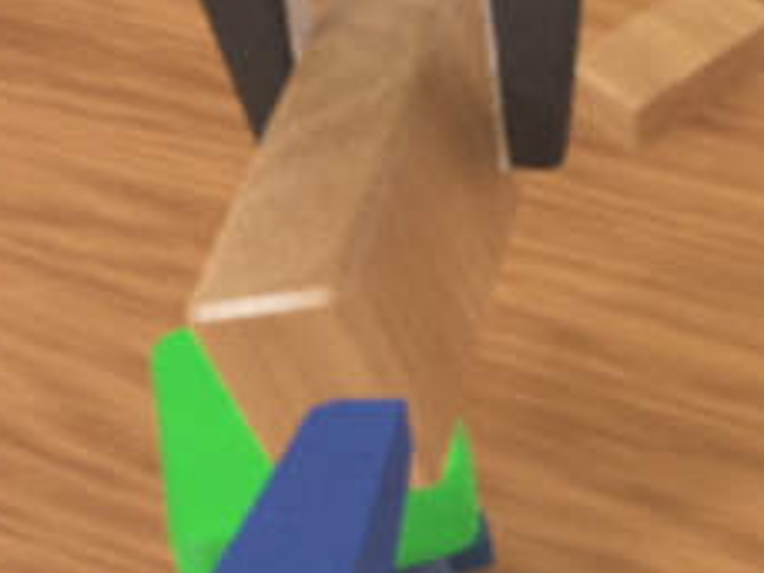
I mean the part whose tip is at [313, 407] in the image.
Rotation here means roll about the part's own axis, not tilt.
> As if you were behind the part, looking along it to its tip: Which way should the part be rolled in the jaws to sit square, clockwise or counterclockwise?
counterclockwise
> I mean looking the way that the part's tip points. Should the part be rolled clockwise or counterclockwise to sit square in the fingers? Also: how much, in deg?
counterclockwise, 15 degrees
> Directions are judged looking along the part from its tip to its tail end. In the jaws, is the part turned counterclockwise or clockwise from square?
counterclockwise
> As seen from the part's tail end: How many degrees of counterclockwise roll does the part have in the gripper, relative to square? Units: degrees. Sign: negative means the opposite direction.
-15
